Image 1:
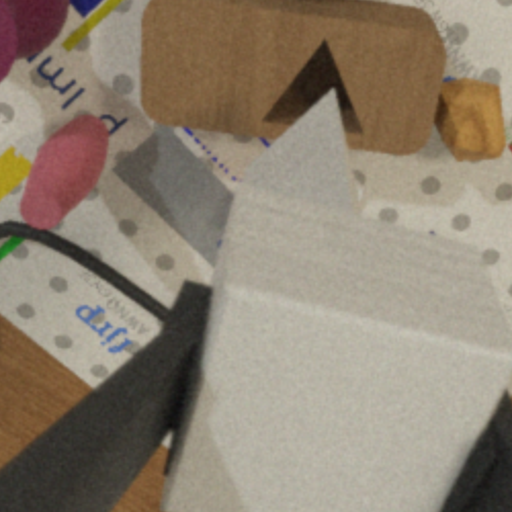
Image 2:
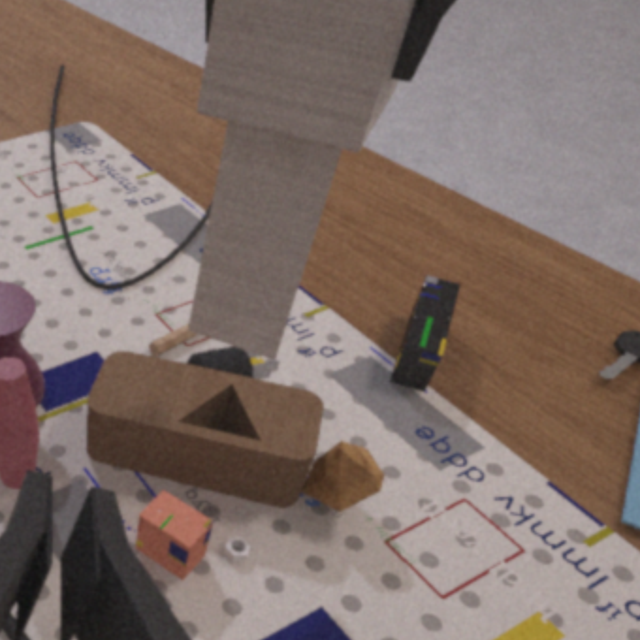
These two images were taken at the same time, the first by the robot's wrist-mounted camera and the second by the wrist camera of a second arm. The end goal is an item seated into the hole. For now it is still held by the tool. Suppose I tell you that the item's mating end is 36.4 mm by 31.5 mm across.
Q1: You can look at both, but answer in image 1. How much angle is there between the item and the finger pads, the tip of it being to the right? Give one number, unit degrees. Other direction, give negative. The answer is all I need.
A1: -1
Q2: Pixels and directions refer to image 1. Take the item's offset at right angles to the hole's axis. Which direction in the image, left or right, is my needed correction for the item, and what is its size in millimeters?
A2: Right, 1 mm
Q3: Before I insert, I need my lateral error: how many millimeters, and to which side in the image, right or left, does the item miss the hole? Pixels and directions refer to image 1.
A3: 1 mm, left
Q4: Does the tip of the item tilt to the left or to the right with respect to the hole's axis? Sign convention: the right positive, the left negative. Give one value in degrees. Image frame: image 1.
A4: -2
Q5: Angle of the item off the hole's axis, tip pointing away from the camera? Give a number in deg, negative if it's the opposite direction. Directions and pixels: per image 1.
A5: 1
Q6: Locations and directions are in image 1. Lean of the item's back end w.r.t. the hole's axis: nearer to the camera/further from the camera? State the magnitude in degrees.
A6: Nearer, 1 degree
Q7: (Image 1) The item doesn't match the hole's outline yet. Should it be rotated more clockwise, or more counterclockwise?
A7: It should be rotated more counterclockwise.
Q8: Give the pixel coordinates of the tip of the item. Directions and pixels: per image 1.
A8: x=312, y=153
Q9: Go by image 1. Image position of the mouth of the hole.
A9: x=317, y=99
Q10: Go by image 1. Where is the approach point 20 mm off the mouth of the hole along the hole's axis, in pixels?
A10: x=316, y=119
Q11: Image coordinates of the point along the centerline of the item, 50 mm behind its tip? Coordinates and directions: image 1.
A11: x=317, y=228
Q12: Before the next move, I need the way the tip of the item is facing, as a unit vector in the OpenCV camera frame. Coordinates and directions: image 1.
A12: [-0.04, -0.51, 0.86]
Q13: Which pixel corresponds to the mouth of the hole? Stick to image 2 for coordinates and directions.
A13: x=223, y=414
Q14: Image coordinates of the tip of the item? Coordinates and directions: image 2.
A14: x=239, y=330
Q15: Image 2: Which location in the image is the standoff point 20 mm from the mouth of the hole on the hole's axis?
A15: x=230, y=381
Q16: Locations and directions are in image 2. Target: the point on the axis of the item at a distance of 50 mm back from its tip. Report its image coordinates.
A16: x=268, y=217
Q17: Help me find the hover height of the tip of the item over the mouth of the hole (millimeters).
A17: 48 mm
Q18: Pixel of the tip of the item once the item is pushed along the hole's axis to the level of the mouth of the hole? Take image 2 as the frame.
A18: x=220, y=414
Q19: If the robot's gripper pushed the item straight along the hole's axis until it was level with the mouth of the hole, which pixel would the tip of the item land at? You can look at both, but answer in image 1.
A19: x=313, y=99
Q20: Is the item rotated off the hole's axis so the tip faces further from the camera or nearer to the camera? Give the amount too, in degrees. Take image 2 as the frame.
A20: Nearer, 1 degree
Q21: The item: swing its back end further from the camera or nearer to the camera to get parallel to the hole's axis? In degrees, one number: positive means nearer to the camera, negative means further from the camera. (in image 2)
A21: 1
